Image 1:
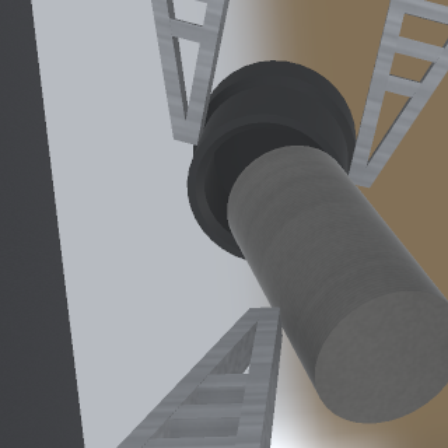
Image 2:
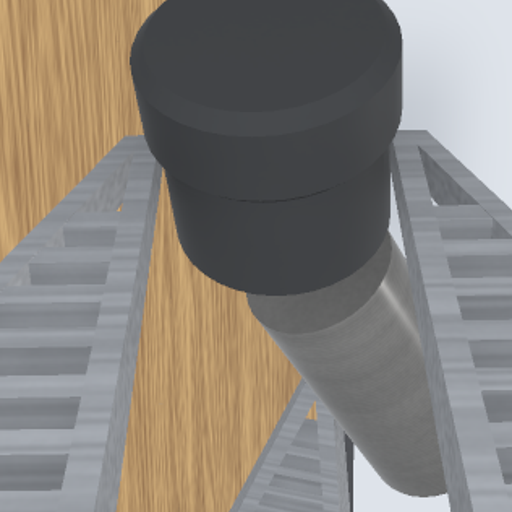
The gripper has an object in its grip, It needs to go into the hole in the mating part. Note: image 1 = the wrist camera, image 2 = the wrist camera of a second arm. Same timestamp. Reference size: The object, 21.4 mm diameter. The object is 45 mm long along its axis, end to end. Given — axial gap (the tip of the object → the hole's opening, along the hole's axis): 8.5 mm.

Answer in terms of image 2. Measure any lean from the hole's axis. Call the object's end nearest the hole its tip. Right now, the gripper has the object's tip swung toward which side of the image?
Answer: Left
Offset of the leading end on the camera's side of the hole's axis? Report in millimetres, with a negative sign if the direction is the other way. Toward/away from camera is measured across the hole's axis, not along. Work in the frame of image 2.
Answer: 2
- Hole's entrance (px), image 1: [267, 192]
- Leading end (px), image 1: [289, 205]
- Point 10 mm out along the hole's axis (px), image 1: [263, 215]
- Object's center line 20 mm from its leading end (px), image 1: [329, 265]
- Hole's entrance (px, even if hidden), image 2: [282, 212]
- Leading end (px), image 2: [317, 266]
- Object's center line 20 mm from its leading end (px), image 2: [373, 347]
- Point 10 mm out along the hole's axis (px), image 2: [287, 263]
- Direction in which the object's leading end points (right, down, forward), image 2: [-0.44, -0.65, -0.62]
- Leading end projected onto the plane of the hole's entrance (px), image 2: [313, 222]
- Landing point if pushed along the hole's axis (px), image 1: [292, 185]
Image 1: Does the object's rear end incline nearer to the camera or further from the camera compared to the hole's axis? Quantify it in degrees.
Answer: 1° further
